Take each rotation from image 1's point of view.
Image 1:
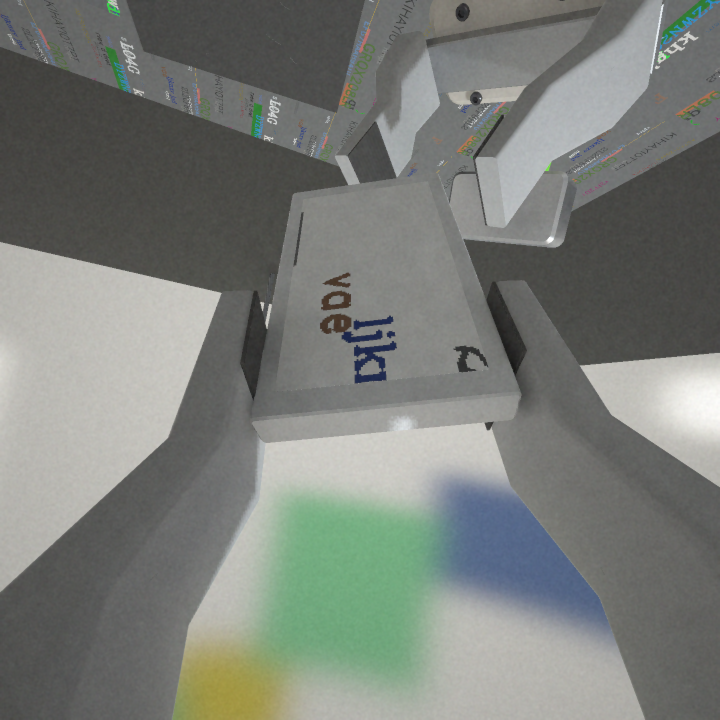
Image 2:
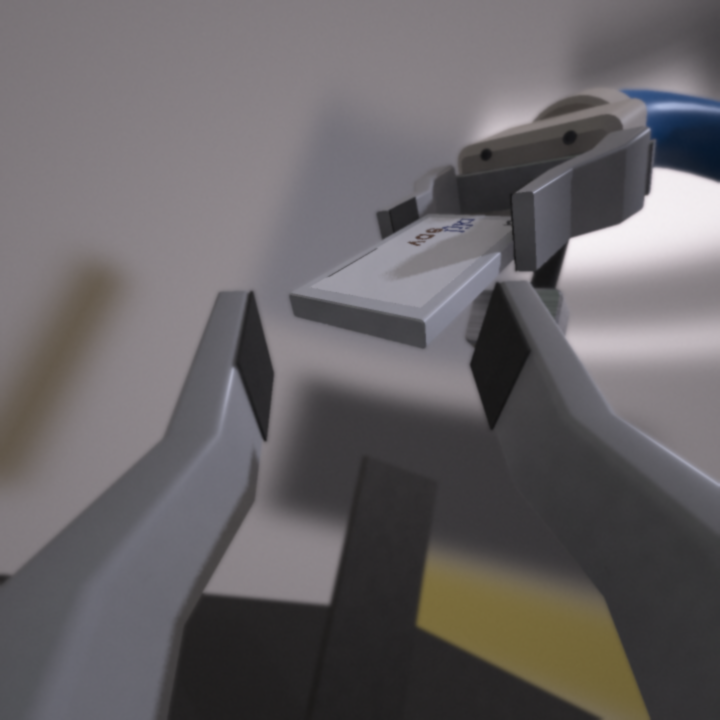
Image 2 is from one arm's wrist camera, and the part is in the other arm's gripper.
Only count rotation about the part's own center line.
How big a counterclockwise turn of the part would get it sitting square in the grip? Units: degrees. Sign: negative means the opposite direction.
-7.6
